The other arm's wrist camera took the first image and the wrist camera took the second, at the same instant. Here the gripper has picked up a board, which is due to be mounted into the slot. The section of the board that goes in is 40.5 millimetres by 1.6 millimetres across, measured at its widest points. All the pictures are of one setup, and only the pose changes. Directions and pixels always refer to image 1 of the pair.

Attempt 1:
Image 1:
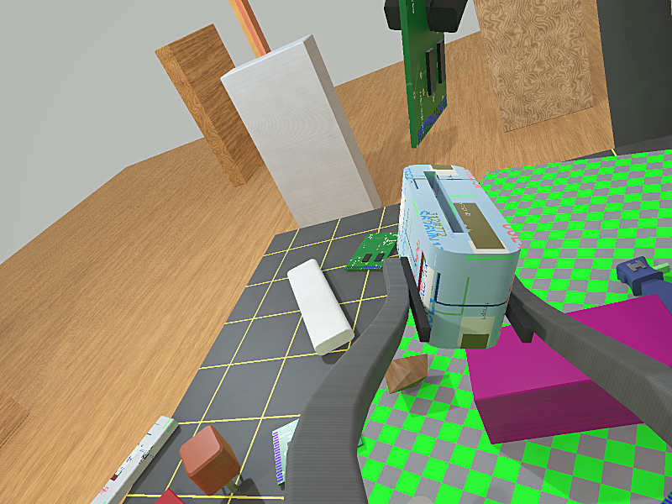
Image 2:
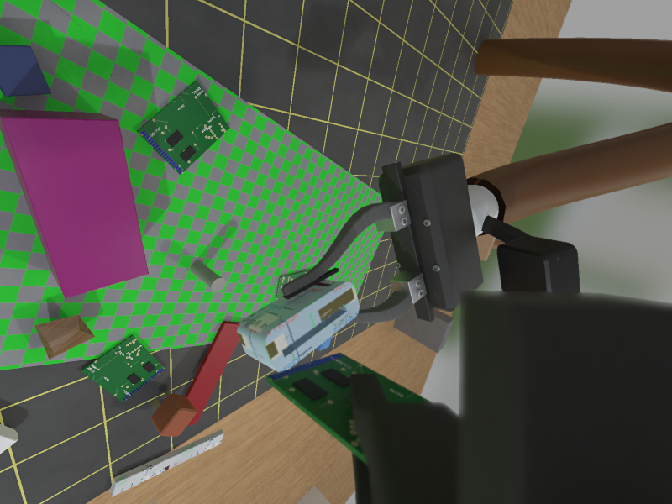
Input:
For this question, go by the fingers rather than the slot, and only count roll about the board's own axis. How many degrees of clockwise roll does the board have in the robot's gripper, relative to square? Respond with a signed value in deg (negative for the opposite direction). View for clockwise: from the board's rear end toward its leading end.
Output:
0
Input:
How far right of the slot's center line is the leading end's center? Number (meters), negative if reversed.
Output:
-0.0059
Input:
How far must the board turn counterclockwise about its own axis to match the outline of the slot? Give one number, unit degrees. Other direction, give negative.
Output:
23
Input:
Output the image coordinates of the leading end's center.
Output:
(431,125)
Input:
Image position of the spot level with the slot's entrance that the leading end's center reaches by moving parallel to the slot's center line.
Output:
(425,172)
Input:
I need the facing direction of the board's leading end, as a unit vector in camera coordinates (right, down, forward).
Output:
[0.16, 0.85, 0.50]

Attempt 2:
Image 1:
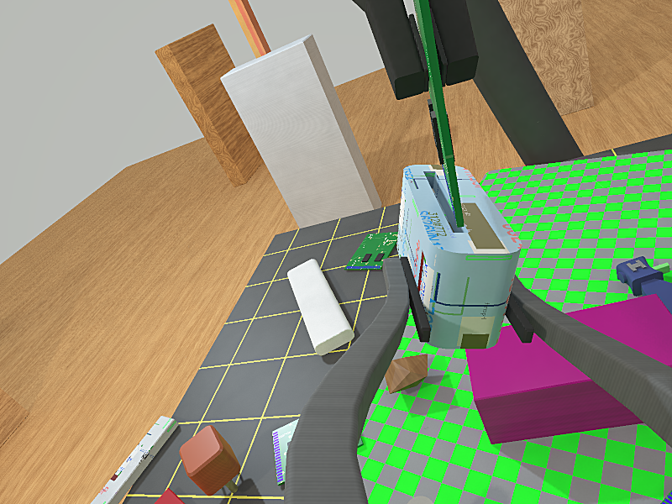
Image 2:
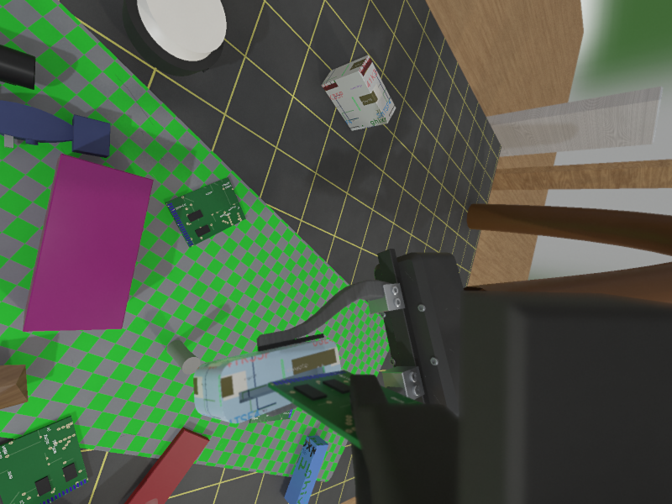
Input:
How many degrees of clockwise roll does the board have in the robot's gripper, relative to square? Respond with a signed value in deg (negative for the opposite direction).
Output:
7
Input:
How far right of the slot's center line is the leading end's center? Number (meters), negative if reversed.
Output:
0.0022
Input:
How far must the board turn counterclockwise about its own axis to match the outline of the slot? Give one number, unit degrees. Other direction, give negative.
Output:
7
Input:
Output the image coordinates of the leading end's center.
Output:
(451,192)
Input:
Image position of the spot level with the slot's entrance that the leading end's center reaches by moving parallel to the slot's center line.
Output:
(449,209)
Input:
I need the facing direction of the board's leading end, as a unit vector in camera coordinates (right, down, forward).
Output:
[0.27, 0.85, 0.46]

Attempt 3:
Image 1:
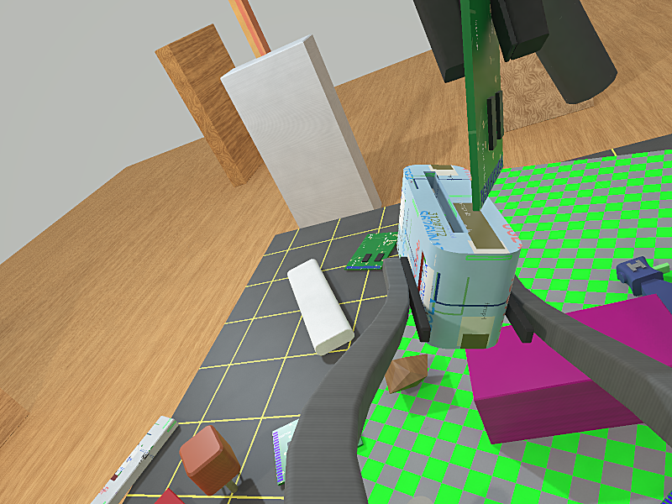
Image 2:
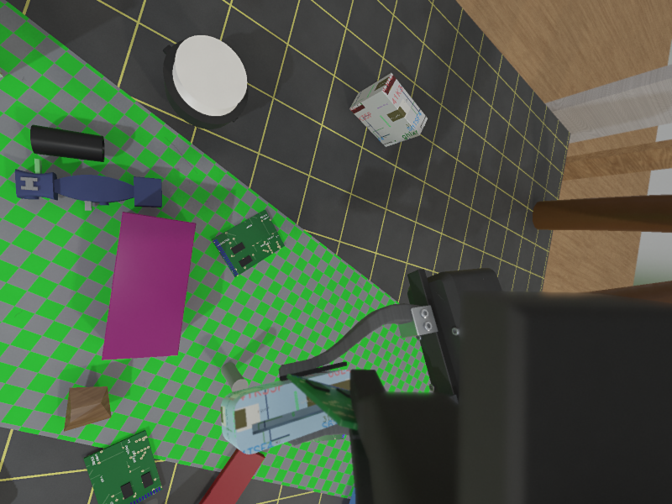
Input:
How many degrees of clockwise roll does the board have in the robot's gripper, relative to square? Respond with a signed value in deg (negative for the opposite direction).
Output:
21
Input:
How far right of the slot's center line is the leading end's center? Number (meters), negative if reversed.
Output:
0.0117
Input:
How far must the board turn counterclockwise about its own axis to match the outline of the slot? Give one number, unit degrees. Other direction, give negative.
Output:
25
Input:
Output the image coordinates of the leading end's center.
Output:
(490,186)
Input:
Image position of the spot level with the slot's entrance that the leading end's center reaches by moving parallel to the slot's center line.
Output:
(484,215)
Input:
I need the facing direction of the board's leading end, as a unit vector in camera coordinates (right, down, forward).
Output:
[0.16, 0.92, 0.35]
